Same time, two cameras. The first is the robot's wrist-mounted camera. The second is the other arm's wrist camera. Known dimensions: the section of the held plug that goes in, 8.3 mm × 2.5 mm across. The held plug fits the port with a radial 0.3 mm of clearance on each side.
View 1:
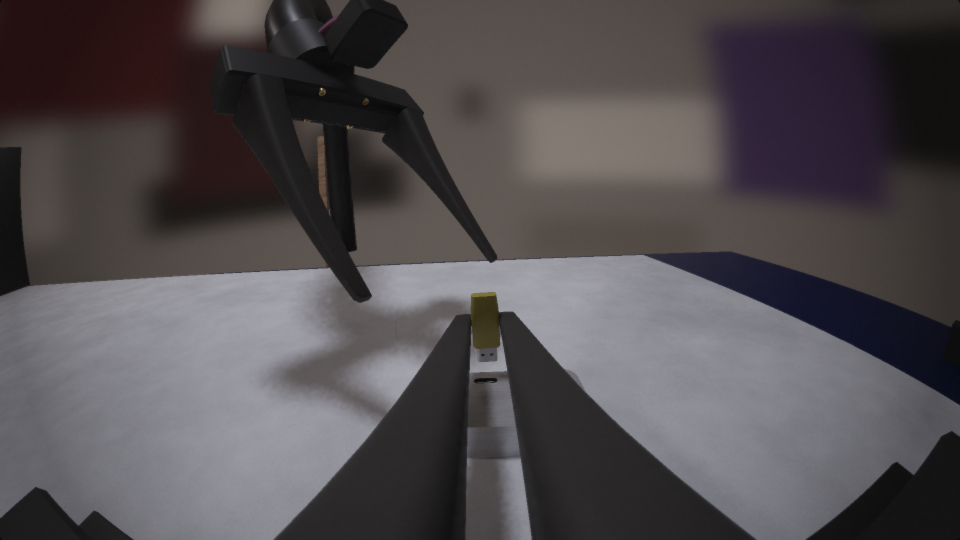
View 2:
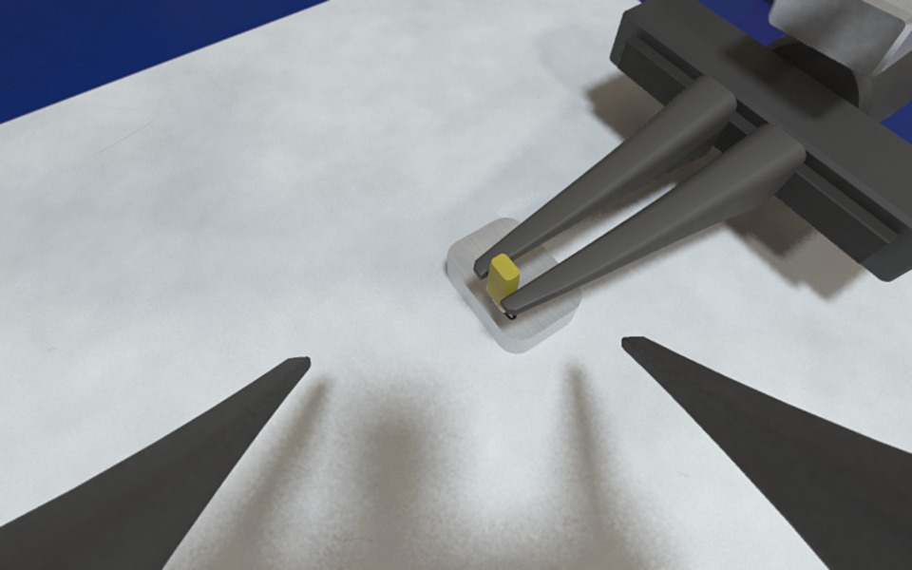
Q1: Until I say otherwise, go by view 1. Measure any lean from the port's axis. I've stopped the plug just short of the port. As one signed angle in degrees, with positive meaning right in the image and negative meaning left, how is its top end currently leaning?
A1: -1.5°
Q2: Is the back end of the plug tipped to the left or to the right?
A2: left
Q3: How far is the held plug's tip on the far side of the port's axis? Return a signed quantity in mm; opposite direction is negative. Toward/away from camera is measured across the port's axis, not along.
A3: 3.8
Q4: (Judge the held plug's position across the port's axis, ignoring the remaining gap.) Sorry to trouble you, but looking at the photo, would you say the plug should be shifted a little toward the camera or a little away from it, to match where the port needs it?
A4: toward
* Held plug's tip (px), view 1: [487, 360]
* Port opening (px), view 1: [485, 380]
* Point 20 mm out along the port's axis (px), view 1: [484, 336]
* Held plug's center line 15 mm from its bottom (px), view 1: [485, 327]
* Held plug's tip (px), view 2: [499, 304]
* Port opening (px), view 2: [507, 309]
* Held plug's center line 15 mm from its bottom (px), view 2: [502, 285]
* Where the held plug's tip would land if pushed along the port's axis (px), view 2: [497, 312]
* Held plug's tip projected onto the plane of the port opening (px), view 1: [488, 375]
